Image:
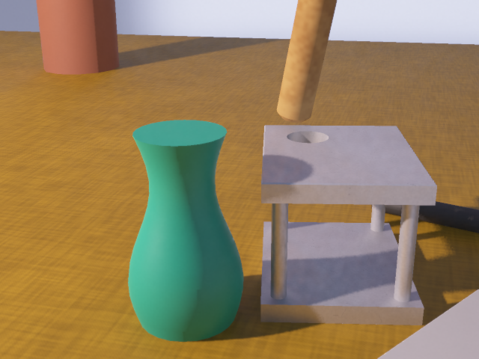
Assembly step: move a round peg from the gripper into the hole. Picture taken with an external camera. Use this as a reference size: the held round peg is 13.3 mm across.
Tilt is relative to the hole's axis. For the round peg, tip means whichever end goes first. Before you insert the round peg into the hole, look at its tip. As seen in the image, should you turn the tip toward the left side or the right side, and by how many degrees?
The right side, 10 degrees
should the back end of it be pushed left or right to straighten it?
left
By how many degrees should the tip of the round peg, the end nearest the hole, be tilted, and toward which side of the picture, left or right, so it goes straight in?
10° to the right
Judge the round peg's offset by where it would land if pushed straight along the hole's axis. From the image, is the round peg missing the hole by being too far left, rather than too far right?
Yes
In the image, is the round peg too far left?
Yes
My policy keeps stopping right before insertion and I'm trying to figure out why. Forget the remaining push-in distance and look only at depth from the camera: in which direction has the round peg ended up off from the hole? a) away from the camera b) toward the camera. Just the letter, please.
a
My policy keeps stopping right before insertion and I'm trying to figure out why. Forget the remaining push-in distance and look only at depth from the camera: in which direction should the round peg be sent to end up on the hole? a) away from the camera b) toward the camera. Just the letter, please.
b
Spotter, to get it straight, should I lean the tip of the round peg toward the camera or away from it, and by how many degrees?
Toward the camera, 10°
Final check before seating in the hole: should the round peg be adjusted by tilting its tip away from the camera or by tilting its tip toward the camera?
It should be adjusted by tilting its tip 10° toward the camera.
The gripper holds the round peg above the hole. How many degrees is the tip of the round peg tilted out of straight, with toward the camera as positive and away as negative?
-10°
